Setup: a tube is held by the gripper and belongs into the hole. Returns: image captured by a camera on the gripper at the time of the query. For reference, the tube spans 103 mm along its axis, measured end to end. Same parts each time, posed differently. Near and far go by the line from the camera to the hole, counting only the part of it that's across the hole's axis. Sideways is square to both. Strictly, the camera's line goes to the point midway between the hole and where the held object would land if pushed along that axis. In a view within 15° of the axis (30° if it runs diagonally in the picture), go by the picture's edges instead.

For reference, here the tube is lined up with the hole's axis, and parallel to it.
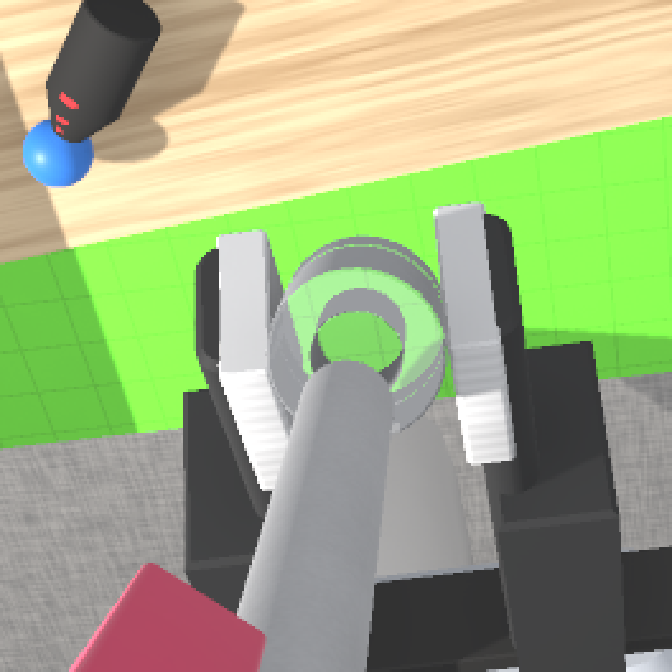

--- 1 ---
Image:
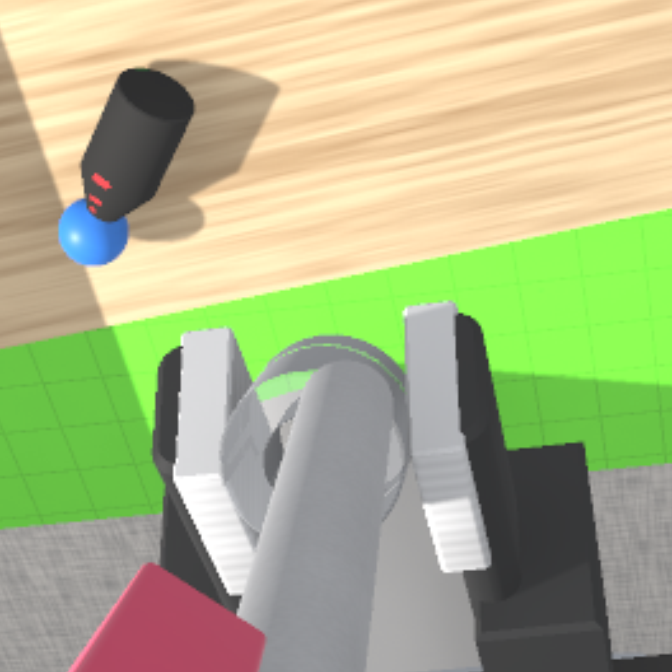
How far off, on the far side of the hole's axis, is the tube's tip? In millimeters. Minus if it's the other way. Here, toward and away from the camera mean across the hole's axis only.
-12

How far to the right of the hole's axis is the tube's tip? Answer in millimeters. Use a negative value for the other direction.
1
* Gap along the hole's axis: 11 mm

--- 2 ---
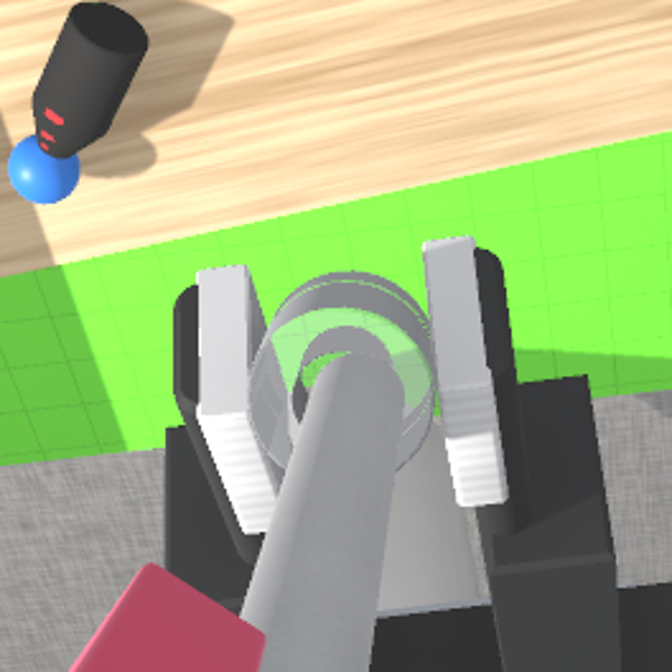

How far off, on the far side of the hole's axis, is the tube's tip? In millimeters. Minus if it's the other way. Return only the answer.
-4

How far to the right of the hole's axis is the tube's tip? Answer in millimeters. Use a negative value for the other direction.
2
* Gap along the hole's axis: 12 mm

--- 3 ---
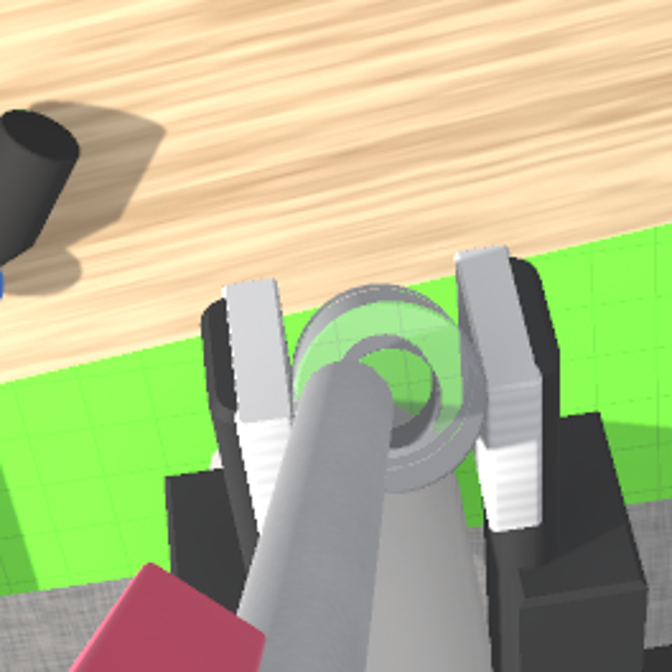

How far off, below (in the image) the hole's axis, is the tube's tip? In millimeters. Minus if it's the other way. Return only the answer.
0

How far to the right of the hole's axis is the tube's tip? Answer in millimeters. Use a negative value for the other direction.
-5

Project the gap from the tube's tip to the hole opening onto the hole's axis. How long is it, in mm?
Hard to tell from nearly end-on: probably 0 to 11 mm. A side view would settle it.

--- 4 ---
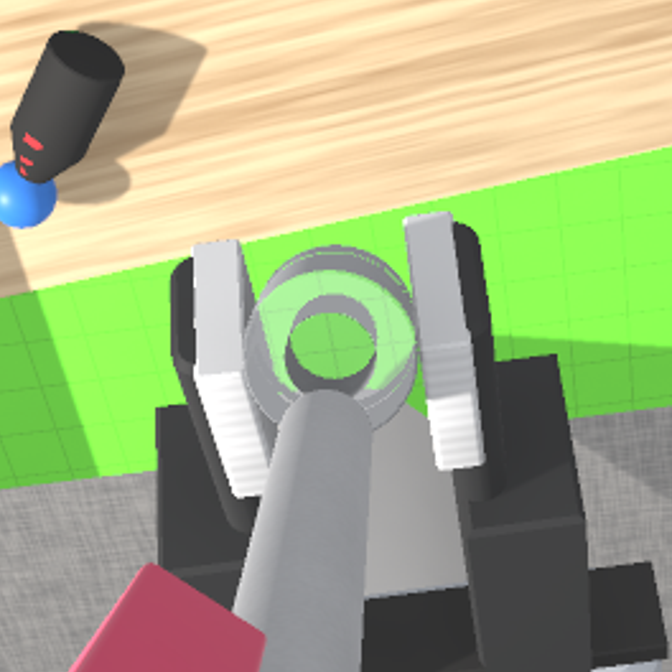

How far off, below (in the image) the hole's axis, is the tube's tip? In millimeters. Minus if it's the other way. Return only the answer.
3

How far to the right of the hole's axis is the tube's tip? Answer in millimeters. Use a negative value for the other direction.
0

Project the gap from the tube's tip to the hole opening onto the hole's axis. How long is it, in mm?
Hard to tell from nearly end-on: probably 11 to 36 mm. A side view would settle it.

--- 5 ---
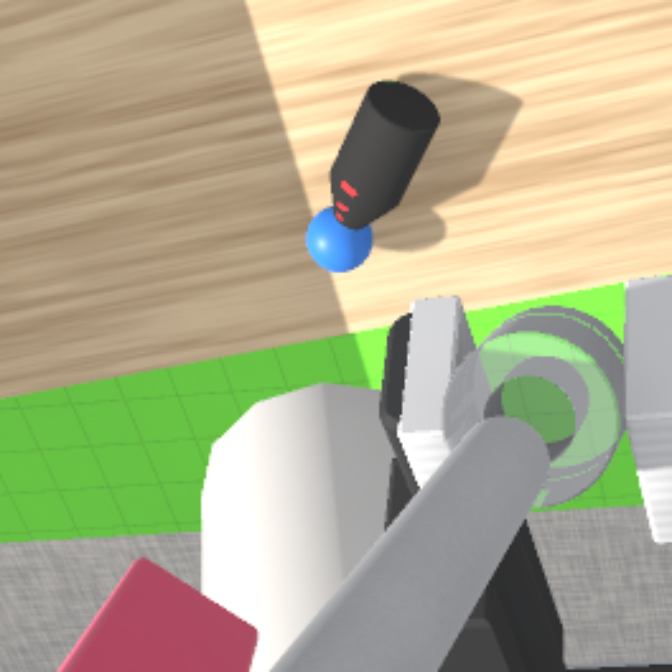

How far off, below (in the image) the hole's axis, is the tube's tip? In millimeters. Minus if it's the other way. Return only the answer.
0

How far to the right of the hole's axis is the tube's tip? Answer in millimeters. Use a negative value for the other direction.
1
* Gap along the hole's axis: 23 mm
